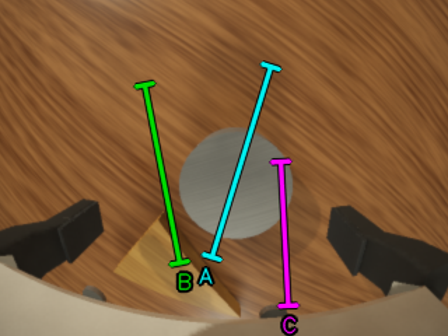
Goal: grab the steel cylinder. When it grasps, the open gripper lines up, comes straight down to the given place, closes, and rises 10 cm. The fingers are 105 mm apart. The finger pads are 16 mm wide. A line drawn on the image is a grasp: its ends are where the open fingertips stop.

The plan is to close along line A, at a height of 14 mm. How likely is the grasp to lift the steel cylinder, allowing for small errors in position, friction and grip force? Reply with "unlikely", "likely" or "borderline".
likely
